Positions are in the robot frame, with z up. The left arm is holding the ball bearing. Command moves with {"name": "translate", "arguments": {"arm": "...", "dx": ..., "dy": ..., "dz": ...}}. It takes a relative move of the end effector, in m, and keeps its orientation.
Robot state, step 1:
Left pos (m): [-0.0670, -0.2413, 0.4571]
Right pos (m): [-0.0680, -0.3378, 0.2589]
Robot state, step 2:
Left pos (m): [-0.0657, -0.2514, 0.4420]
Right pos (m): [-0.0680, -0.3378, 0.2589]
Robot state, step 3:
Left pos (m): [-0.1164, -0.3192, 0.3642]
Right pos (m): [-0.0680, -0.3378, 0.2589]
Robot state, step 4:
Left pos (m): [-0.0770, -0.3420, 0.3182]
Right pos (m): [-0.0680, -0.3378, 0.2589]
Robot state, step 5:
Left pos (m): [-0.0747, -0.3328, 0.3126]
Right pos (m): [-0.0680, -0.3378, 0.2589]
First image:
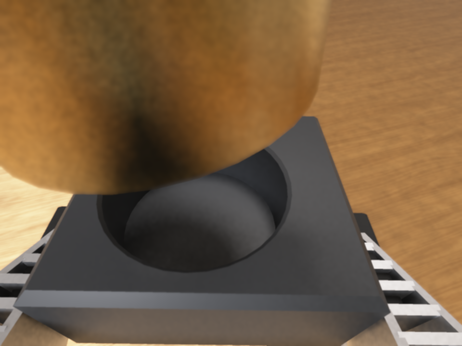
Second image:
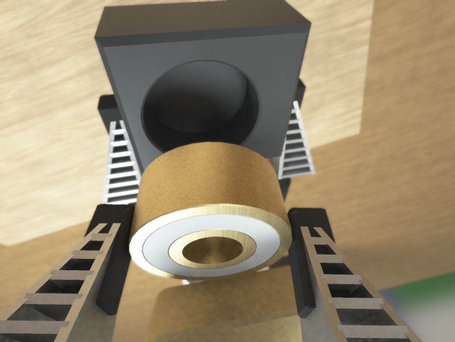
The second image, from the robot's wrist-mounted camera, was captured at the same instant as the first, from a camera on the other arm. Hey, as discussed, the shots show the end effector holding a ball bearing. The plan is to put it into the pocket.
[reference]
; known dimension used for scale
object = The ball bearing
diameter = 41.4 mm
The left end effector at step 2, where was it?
[-0.0657, -0.2514, 0.4420]
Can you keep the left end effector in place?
{"name": "translate", "arguments": {"arm": "left", "dx": 0.0000, "dy": 0.0000, "dz": 0.0000}}
